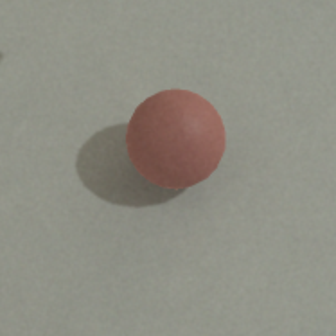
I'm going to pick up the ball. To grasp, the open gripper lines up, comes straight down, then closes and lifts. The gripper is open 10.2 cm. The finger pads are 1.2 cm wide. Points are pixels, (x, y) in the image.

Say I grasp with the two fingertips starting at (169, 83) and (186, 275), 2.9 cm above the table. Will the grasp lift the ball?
Yes.
